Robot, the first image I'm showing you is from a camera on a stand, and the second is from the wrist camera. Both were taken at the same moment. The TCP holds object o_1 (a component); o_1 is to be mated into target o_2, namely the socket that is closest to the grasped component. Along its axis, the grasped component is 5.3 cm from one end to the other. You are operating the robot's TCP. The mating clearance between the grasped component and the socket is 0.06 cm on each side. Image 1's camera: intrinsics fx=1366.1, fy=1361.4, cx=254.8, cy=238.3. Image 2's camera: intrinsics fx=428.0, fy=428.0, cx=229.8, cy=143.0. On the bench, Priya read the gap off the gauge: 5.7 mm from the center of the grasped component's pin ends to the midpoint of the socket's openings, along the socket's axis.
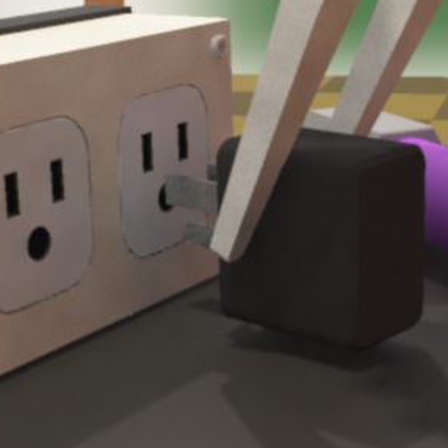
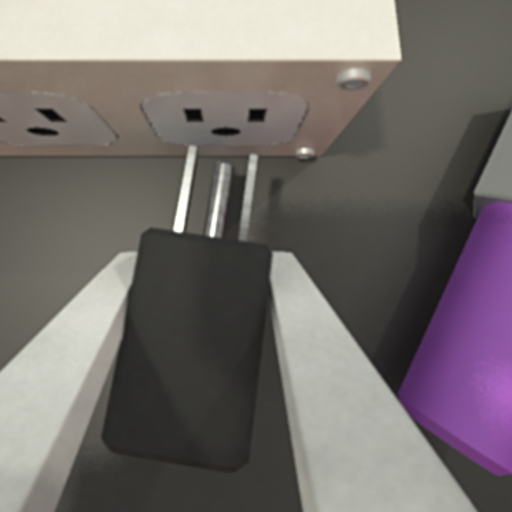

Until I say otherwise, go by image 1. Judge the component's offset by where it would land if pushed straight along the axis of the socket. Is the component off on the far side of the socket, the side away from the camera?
Yes
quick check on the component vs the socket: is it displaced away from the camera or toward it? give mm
away from the camera, 1.7 mm
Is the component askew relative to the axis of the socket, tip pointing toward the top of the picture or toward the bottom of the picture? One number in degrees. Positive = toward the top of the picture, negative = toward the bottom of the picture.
3
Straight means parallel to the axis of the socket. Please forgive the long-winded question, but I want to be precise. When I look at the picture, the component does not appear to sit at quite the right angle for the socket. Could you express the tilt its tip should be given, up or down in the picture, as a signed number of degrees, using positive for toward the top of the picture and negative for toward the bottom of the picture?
-3°
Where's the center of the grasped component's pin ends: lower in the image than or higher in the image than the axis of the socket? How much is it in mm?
6.9 mm lower
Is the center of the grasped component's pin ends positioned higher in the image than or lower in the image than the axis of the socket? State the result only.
Lower
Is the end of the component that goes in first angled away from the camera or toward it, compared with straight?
away
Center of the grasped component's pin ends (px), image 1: (188, 205)
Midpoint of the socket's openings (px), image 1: (166, 170)
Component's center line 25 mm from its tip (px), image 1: (278, 224)
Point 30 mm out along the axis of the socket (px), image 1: (286, 185)
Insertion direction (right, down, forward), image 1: [-0.84, -0.13, 0.53]
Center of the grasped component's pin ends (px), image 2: (224, 157)
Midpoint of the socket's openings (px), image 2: (225, 123)
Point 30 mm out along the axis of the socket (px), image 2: (225, 270)
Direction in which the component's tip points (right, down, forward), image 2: [0.14, -0.95, 0.26]
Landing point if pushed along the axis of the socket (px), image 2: (224, 133)
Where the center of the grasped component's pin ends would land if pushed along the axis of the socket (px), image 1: (166, 202)
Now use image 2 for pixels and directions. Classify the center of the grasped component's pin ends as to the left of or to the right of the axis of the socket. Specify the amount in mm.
0.3 mm left
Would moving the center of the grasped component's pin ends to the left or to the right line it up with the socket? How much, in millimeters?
0.3 mm right
